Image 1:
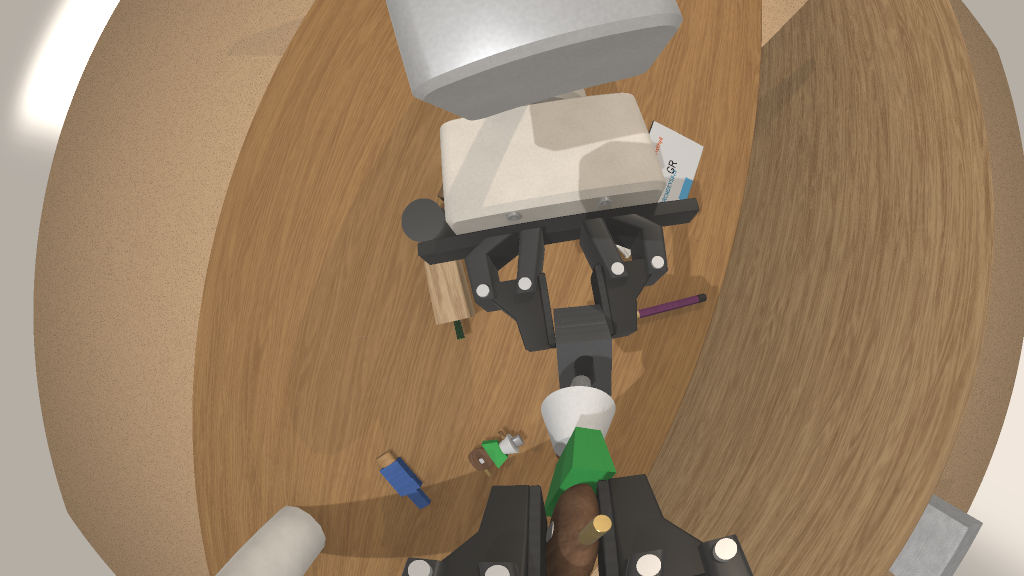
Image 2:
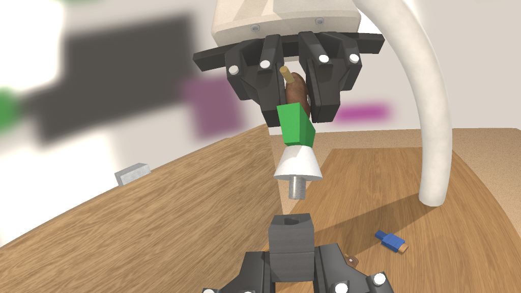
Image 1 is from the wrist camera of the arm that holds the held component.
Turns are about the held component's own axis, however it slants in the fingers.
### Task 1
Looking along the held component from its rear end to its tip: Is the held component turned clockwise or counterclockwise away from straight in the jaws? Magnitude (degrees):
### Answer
16° clockwise
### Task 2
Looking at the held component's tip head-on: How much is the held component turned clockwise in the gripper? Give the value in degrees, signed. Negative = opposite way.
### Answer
-16
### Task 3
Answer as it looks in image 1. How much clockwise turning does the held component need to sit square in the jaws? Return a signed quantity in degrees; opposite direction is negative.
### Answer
-16
